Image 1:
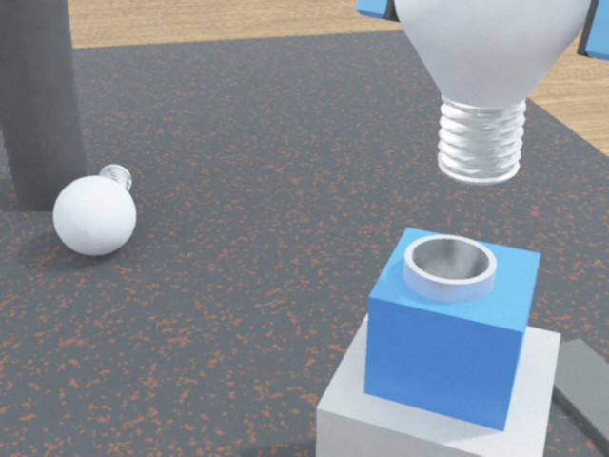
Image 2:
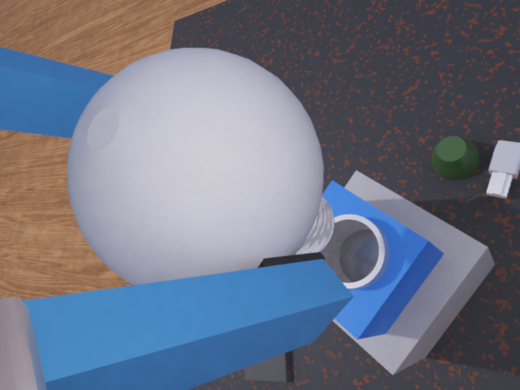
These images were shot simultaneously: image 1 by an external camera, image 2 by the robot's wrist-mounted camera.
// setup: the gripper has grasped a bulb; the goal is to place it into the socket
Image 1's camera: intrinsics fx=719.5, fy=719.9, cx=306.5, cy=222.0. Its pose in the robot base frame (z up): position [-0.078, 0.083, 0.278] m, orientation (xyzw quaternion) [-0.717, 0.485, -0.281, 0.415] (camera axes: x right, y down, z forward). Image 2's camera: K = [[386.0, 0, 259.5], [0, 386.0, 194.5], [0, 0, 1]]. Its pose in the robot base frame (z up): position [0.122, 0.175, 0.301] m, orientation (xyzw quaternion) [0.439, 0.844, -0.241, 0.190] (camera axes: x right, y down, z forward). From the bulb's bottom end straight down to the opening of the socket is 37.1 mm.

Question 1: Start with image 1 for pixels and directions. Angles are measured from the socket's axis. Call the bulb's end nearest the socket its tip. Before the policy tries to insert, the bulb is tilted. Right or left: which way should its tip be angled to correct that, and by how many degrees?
Left, 2 degrees
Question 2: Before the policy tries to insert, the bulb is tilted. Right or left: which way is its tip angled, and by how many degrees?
Right, 2 degrees
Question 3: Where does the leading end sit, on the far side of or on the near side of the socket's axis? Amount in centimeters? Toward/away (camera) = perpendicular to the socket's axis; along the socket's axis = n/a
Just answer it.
near side, 0.2 cm
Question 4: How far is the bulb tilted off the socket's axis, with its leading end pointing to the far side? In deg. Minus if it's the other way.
2
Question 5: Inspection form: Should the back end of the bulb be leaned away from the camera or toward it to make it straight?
The back end should be leaned 2° away from the camera.
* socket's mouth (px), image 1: [450, 258]
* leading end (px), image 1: [477, 167]
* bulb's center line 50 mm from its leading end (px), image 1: [490, 11]
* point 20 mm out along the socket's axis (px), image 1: [456, 208]
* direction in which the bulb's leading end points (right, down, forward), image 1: [0.05, 0.85, 0.52]
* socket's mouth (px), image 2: [347, 250]
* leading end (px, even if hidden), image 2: [301, 224]
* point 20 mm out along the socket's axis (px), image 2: [329, 244]
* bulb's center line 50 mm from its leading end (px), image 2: [223, 186]
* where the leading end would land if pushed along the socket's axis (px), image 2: [339, 239]
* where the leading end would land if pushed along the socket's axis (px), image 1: [465, 263]
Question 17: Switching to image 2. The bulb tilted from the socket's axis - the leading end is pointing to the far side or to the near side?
far side
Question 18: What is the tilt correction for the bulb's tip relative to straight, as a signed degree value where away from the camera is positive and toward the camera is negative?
-3°
